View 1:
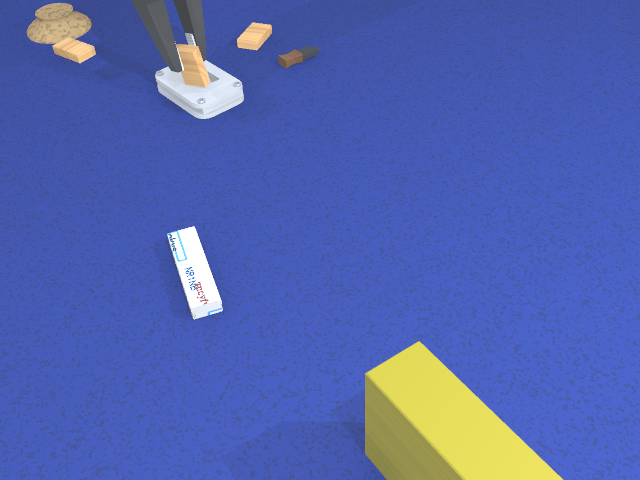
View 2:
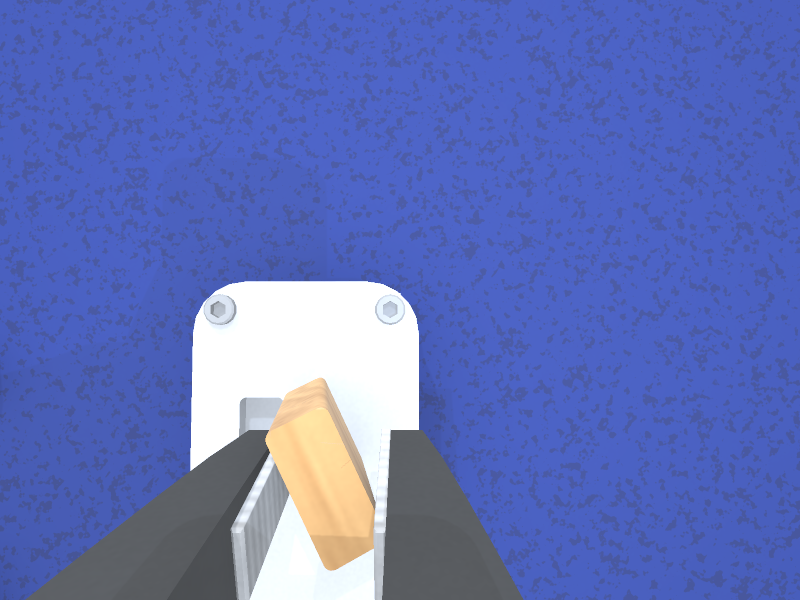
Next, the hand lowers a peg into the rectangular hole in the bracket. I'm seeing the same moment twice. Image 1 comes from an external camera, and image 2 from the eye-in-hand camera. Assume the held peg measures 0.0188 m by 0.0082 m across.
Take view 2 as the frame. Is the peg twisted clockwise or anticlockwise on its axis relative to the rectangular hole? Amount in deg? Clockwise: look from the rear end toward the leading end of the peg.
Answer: Anticlockwise, 25.0 deg

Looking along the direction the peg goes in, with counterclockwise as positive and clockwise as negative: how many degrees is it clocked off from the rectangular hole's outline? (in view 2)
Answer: 25.0°

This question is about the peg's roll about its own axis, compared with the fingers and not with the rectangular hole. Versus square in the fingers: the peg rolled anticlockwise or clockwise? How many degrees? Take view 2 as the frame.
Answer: Anticlockwise, 25.0 deg

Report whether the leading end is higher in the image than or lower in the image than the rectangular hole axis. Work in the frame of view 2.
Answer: Higher

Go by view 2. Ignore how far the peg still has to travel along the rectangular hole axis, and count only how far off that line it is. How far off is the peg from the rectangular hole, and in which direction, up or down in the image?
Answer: 3.7 mm up

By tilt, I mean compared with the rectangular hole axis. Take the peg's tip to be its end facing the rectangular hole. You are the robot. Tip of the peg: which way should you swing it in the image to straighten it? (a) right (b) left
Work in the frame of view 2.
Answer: a

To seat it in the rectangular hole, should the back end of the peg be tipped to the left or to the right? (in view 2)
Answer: left

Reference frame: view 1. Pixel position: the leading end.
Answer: (197, 82)

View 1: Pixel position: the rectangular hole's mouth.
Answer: (208, 76)

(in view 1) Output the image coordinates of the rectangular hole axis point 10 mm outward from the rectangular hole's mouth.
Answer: (206, 64)

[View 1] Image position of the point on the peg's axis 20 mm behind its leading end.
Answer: (189, 61)

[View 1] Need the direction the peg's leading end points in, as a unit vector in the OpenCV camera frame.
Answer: [0.17, 0.64, 0.75]

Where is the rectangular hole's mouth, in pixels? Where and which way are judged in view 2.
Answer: (261, 447)

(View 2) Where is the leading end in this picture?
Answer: (323, 429)

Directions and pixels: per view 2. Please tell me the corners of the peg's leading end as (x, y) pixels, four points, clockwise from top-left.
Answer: (282, 394), (323, 375), (364, 463), (324, 484)

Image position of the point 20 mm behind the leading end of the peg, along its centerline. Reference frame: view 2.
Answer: (325, 461)

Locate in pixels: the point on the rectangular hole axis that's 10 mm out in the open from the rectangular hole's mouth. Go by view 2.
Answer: (243, 463)

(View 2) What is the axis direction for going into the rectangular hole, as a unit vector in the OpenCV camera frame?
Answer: [0.00, 0.04, 1.00]

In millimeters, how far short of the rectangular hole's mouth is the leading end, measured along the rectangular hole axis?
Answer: 1.4 mm

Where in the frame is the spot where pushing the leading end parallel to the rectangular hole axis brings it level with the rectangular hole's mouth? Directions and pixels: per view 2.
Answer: (325, 428)

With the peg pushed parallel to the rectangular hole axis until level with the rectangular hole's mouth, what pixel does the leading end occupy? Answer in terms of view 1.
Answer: (198, 84)

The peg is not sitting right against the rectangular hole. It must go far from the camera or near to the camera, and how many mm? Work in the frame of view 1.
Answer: Far from the camera, by 9.3 mm.

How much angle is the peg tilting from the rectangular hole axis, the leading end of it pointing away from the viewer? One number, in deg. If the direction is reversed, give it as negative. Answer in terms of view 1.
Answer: 5.3

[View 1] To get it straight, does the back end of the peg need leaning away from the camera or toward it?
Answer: Away from the camera
